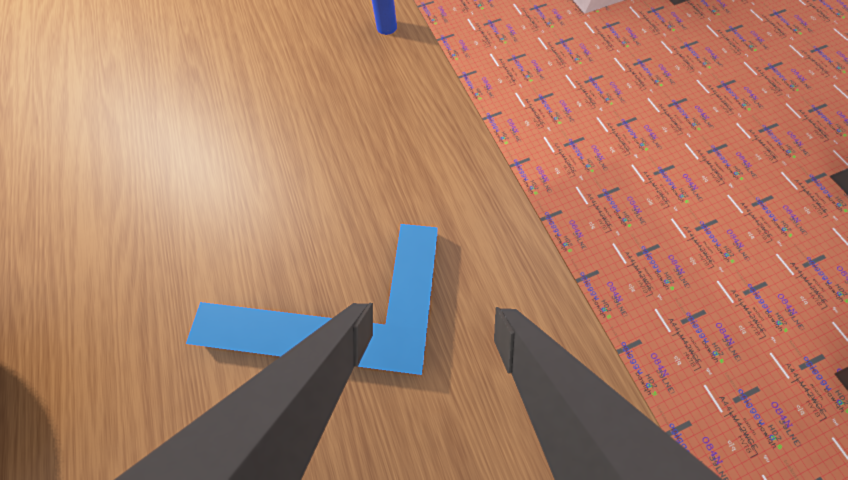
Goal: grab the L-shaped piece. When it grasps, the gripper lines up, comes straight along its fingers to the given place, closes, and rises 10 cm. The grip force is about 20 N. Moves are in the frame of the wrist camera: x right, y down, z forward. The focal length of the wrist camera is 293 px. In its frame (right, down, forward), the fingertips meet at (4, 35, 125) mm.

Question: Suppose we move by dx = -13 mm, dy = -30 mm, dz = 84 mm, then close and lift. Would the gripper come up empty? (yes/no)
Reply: yes
